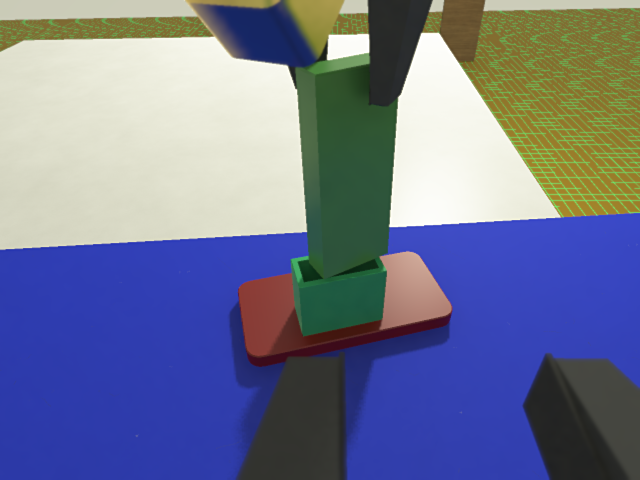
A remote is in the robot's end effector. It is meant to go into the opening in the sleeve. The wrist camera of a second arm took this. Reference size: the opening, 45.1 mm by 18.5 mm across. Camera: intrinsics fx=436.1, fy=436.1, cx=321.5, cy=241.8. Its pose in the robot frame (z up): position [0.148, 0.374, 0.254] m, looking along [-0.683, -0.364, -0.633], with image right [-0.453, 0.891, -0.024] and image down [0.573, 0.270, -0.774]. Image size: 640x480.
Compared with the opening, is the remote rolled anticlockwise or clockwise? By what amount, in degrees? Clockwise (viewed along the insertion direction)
anticlockwise, 16°
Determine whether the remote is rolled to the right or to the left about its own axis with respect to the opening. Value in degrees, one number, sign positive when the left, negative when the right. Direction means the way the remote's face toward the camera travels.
-16
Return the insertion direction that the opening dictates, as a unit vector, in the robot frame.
[0.00, 0.00, -1.00]
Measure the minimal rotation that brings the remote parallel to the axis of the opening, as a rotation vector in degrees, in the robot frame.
[-2, 2, 0]
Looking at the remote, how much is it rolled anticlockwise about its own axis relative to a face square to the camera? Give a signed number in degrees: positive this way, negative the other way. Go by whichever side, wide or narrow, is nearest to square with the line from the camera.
+33
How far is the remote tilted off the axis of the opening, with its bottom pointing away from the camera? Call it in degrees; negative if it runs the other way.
-2
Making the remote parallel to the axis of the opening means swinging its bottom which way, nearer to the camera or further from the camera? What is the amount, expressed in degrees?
further, 2°
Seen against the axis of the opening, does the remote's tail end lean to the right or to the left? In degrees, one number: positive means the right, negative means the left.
-1
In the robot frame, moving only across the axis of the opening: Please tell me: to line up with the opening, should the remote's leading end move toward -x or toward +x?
+x
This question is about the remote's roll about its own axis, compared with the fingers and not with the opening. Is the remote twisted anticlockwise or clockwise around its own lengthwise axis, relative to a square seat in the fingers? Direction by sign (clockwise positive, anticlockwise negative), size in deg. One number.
+31
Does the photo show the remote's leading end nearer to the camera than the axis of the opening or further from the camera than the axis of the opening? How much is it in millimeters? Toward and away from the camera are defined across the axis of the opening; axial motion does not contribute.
further, 4.3 mm
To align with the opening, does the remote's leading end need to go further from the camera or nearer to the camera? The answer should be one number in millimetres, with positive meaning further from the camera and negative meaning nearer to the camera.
-4.3
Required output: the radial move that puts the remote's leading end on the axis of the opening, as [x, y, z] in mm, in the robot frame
[6.6, -4.0, 0.0]
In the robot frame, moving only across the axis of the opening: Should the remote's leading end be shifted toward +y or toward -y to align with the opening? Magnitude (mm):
-y, 4.0 mm
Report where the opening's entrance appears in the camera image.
(337, 264)
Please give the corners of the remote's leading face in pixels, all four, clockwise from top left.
(311, 263), (370, 240), (385, 254), (324, 279)
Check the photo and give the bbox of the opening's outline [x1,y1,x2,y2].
[297, 248, 379, 282]
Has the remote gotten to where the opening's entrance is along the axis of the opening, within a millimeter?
yes
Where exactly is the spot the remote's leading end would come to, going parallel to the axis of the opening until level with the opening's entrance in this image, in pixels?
(348, 259)
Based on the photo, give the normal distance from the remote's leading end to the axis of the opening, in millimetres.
7.7 mm
